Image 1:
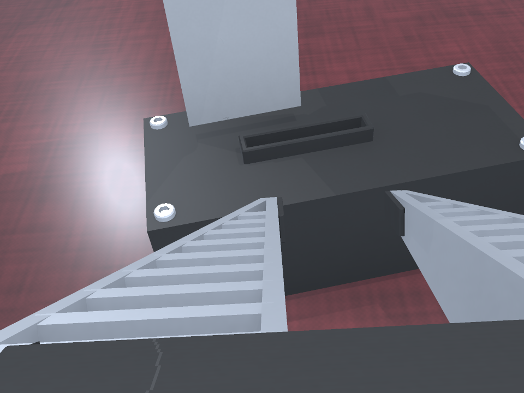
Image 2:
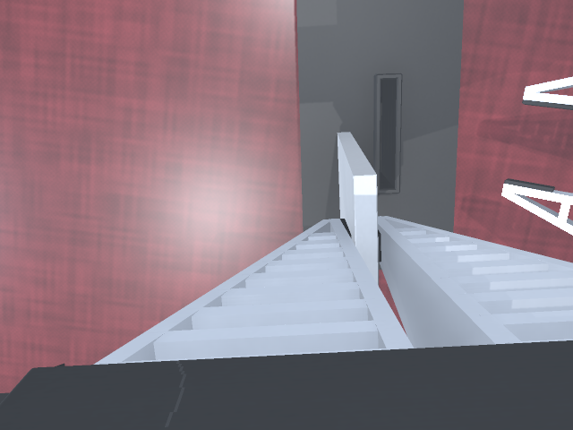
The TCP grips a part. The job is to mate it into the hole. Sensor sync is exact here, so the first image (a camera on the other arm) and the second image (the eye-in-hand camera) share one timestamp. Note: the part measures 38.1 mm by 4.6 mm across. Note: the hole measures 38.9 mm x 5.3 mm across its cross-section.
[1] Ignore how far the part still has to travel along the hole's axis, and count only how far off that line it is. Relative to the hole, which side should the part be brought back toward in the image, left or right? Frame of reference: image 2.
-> Right
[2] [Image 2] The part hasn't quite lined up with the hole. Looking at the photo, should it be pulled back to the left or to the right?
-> It should be pulled back to the right.
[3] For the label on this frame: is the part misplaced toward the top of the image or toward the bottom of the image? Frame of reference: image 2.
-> Bottom
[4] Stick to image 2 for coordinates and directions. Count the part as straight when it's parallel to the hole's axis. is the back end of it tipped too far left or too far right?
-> left
